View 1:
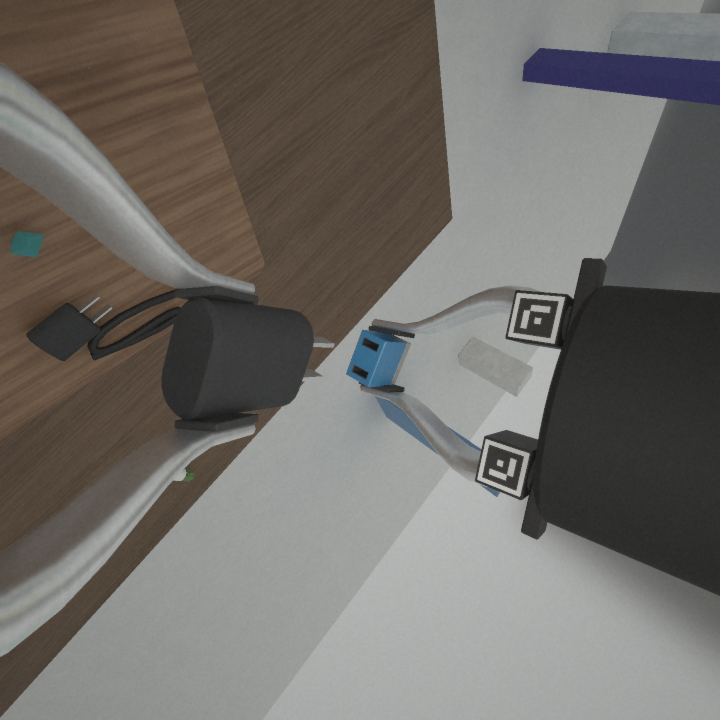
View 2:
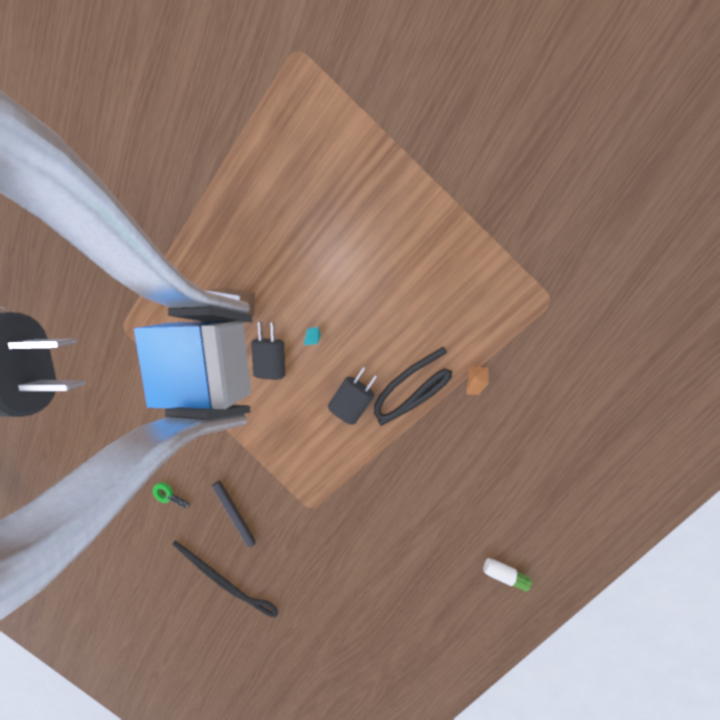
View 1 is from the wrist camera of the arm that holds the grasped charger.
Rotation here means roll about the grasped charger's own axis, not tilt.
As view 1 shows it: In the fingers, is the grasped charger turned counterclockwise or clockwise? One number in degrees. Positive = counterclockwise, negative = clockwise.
-24
